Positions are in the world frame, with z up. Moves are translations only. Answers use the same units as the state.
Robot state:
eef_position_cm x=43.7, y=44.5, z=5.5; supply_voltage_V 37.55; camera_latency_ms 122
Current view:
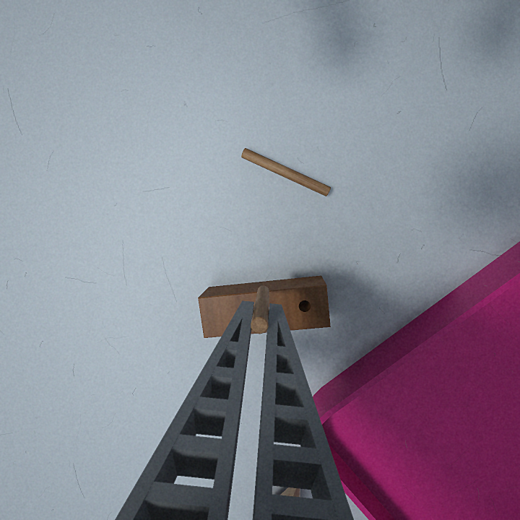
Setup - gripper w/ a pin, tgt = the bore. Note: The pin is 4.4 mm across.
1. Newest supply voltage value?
37.55 V
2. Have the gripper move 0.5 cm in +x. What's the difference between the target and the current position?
x=0.5, y=0.0, z=0.0
